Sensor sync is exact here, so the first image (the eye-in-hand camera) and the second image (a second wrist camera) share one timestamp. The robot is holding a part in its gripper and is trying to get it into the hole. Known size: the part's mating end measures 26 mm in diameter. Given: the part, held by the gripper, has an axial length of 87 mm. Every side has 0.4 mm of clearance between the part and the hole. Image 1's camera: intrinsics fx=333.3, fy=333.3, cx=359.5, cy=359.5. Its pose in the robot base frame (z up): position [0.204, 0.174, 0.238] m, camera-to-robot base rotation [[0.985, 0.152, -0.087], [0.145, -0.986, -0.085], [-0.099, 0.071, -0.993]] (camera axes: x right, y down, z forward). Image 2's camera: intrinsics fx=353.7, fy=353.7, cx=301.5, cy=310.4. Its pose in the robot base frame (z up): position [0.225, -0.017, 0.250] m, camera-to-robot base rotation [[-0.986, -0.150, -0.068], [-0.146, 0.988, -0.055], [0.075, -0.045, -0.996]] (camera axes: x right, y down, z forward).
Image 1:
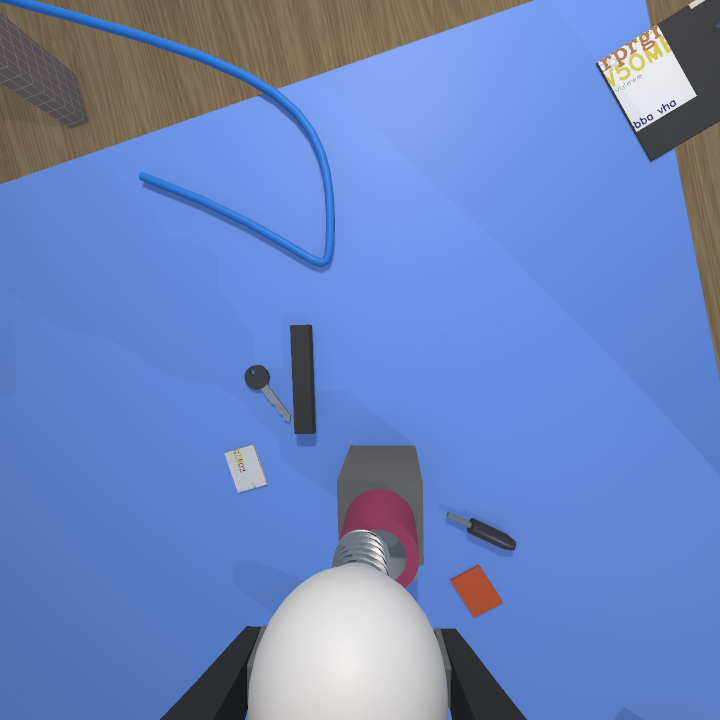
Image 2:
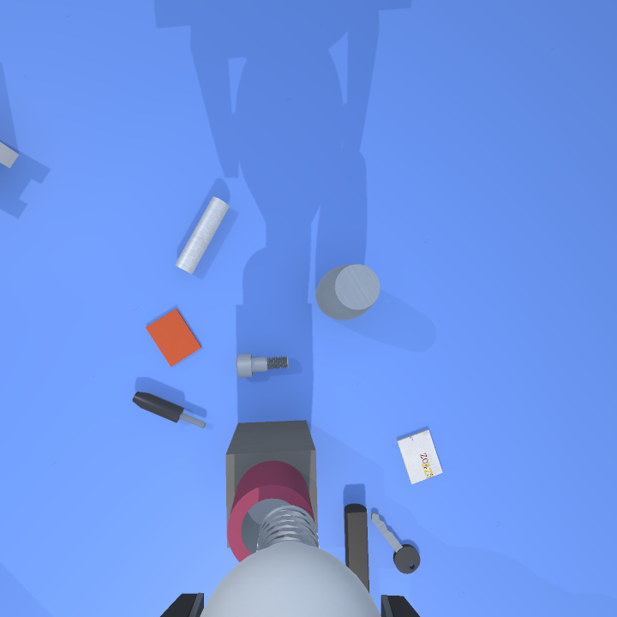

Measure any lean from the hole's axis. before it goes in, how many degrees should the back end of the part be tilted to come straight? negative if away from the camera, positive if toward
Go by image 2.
+2°
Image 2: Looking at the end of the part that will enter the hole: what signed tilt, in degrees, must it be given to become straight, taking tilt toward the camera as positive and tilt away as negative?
-2°
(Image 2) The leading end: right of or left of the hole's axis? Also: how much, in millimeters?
7.1 mm right
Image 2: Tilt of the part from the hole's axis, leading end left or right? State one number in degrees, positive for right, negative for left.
1
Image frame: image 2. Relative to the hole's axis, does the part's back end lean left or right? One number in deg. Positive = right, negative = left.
-1
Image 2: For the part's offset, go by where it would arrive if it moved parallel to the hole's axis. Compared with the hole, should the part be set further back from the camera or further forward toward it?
Further forward
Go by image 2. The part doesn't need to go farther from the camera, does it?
No, it doesn't.
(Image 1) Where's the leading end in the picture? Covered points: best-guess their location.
(362, 554)
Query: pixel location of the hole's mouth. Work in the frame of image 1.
(377, 556)
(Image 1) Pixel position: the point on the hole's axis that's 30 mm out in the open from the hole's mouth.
(374, 608)
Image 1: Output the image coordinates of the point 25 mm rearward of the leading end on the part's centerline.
(358, 593)
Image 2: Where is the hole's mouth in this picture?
(271, 529)
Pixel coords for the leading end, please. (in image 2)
(287, 532)
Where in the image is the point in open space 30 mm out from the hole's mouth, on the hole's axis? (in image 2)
(270, 577)
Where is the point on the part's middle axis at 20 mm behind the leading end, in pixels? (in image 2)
(288, 564)
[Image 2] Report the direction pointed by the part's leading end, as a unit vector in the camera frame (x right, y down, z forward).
[-0.05, 0.01, 1.00]
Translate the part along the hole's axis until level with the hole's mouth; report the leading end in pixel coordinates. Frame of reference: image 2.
(287, 531)
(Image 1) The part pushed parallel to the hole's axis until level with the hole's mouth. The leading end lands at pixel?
(362, 553)
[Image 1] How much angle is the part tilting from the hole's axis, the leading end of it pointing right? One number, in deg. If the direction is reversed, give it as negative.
-1
